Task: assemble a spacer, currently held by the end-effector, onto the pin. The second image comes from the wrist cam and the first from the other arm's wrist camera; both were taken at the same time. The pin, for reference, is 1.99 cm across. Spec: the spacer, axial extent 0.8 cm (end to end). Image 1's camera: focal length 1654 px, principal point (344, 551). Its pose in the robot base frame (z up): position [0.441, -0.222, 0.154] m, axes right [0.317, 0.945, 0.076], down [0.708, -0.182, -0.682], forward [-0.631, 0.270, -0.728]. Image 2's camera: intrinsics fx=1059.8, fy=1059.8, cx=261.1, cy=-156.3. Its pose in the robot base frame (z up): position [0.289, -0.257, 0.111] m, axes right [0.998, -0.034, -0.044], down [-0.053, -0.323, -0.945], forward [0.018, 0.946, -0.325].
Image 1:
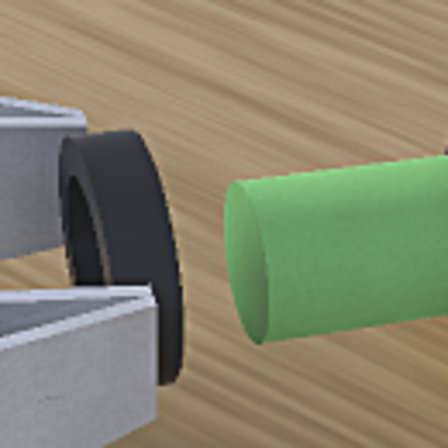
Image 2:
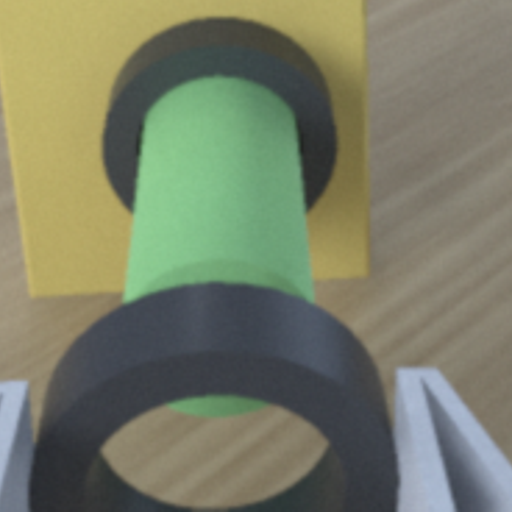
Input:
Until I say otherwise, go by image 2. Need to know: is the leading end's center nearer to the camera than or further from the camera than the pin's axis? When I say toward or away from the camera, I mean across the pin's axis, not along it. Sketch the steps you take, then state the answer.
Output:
Image 2: leading end at (215, 418), pin at (219, 340)
Image 1: leading end at (151, 258), pin at (245, 263)
Let g be the gap along the axis, d the offset away from image 2's camera, and s the offset to the right in image 2
s ≈ -0.3 mm
In image 2 it looks 6.2 mm out along the axis: 0.69 g + 0.72 d = 6.2
In image 1 it looks 11.1 mm out along the axis: 0.97 g + 0.16 d - 0.18 s = 11.1
Solving: g = 11.8 mm, d = -2.7 mm
Answer: nearer
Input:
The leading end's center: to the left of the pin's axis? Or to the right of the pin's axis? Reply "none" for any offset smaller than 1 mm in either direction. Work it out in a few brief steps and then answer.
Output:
Leading end at (215, 418), pin at (219, 340)
Gap along the axis ≈ 11.8 mm
Pushed straight on, it lands at (216, 319)
Its miss has a component of 3.3 px to the left
Scale that way ≈ 10.06 px/mm
Offset = 3.3 / 10.06 = 0.3 mm
Answer: none
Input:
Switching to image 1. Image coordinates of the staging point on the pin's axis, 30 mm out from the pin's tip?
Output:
(0, 298)
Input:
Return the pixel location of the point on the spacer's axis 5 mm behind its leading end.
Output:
(110, 264)
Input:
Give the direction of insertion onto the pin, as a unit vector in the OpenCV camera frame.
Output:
[0.95, -0.18, 0.27]
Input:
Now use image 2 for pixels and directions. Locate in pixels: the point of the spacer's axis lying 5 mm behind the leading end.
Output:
(215, 468)
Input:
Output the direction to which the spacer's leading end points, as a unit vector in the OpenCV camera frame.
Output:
[-0.05, -0.32, 0.95]
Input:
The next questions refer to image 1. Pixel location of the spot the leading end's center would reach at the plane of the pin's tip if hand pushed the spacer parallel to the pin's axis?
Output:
(246, 245)
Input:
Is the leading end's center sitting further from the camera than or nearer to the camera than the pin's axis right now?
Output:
nearer
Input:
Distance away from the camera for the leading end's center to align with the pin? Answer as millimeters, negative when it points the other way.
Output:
1.5
